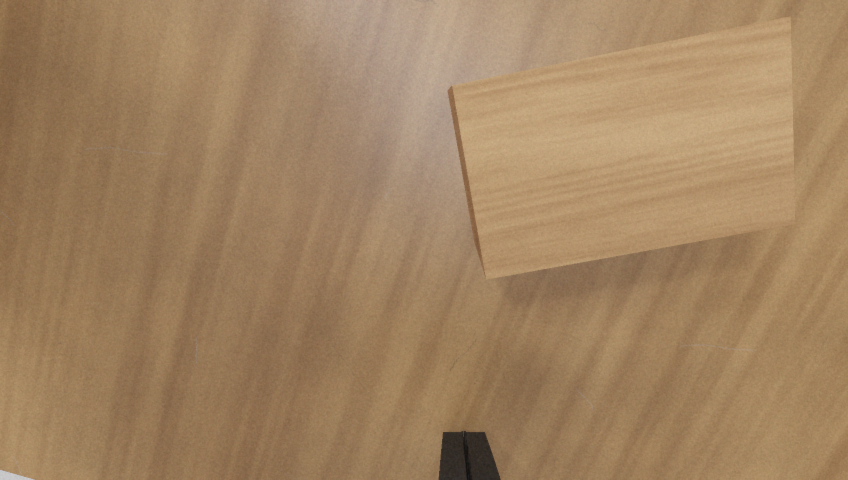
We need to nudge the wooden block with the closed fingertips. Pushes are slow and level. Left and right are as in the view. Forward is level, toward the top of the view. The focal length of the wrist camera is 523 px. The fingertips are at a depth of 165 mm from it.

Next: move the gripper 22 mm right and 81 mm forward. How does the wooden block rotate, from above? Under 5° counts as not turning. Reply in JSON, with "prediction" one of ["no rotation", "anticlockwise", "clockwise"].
{"prediction": "clockwise"}
